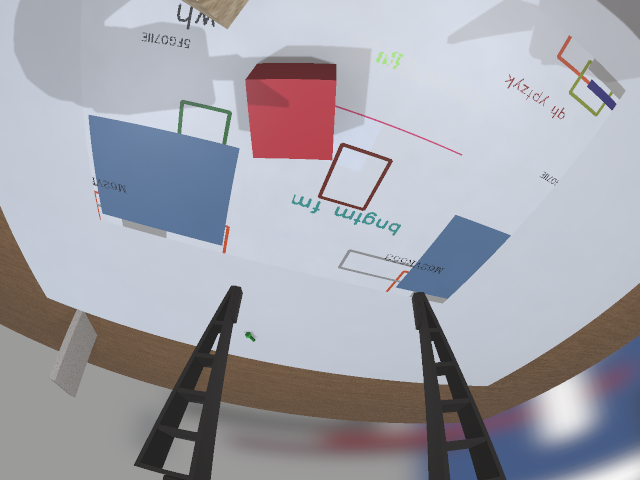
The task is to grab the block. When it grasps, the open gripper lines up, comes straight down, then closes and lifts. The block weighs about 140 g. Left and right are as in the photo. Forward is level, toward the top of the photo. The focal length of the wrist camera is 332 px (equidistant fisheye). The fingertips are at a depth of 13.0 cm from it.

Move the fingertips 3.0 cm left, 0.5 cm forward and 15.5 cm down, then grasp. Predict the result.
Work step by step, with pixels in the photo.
Open fingertips: (247, 111) and (339, 111)
Their height above the table: 2.2 cm
Way in: clear.
The fingers overlap it by 1.8 cm from their tips.
Width at the pads: 5.9 cm
Once gripped, the pads press on it head-on.
Weight: about 140 g
Center of mass: (294, 109), 0.2 cm horizontally from the middle of where it's gripped
The pads can hold that.
Answer: It's held firmly, and lifts cleanly.
